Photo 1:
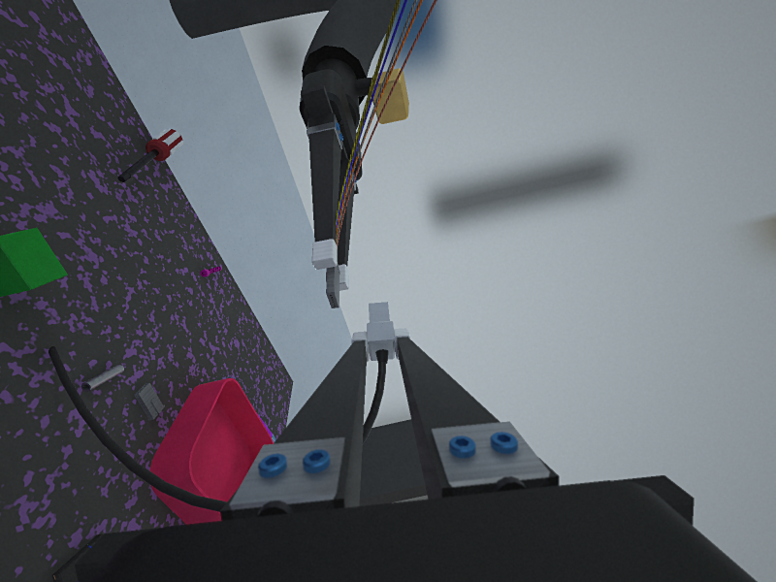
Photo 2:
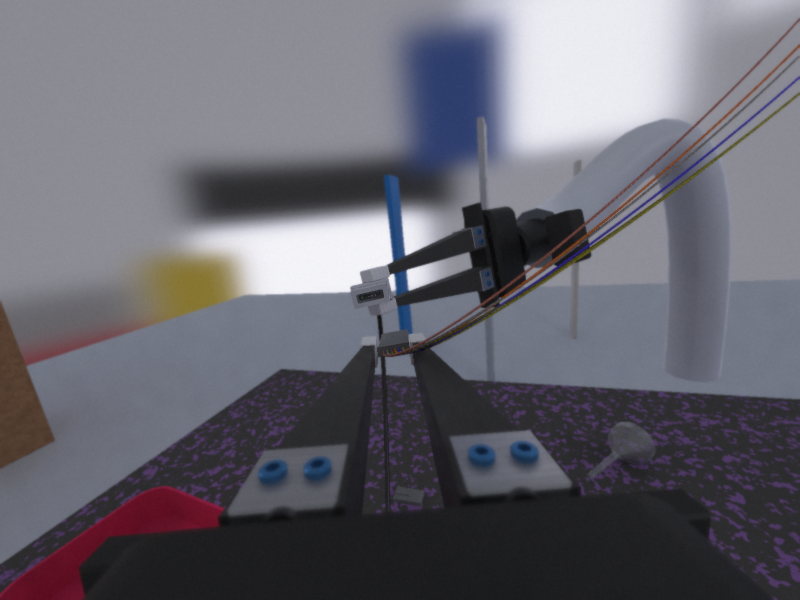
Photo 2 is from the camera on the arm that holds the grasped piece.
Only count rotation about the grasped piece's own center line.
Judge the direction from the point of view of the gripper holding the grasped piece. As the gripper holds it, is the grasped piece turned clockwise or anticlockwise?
Anticlockwise

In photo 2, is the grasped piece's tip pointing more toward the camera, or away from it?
Away
